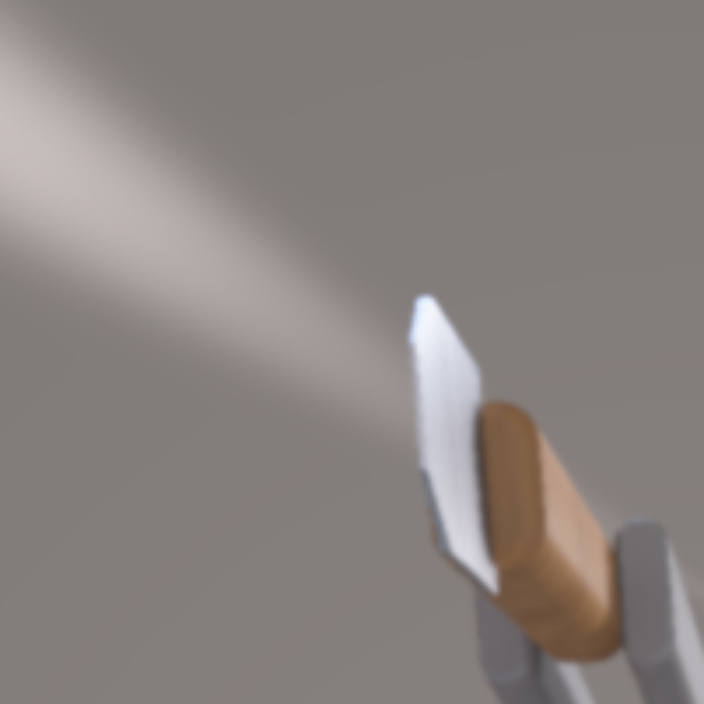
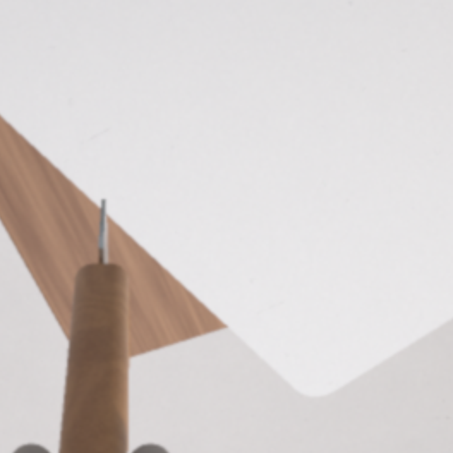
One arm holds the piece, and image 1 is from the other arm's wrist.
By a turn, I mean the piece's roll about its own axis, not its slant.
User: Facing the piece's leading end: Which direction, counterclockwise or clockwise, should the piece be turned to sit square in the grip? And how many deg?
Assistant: Counterclockwise, 2°
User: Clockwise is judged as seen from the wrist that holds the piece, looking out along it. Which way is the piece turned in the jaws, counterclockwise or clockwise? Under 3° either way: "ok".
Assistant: ok
